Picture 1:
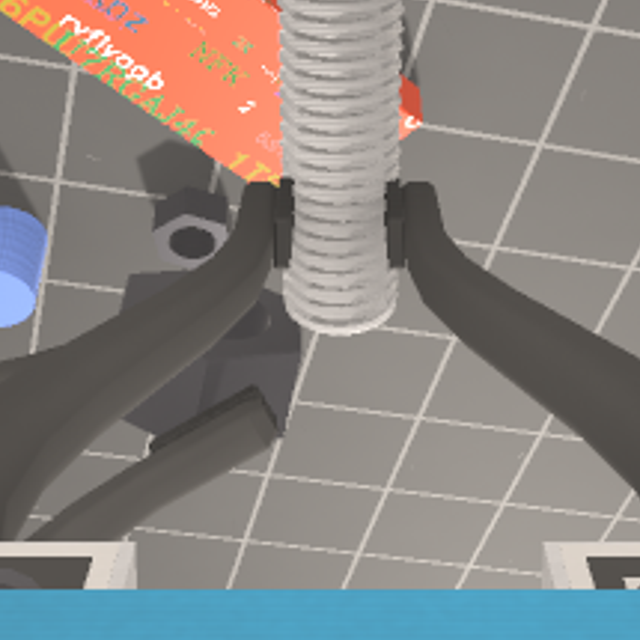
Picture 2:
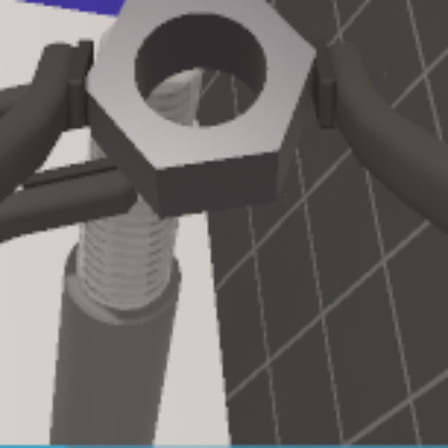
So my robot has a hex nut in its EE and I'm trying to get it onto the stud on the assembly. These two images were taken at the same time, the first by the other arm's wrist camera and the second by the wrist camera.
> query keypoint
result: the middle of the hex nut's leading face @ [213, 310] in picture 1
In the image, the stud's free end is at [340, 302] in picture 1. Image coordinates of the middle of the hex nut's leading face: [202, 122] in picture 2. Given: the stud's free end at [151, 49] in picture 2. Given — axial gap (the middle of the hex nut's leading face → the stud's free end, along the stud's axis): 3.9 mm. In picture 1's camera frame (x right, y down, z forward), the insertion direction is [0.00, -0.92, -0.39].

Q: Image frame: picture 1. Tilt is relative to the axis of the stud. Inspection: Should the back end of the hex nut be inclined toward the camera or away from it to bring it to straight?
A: The back end should be inclined 9° away from the camera.
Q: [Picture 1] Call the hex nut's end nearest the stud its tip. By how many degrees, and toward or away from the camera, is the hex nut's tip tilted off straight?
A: 9 degrees, away from the camera.
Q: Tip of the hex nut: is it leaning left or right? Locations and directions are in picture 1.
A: Right.
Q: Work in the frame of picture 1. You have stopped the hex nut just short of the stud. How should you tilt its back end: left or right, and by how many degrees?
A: Right, 12°
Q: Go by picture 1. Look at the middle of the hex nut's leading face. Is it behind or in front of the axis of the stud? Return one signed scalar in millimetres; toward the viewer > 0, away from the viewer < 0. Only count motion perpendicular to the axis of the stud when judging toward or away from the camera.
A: -4.6
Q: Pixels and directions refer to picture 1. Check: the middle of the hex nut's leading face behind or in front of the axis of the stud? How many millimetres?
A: behind, 4.6 mm
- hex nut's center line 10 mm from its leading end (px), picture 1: [200, 373]
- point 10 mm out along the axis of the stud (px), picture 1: [340, 361]
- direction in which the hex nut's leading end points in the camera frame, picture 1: [0.20, -0.95, -0.22]
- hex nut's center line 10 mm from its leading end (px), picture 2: [201, 83]
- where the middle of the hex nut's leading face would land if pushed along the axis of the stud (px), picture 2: [199, 142]
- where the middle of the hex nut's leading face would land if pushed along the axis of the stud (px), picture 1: [212, 287]
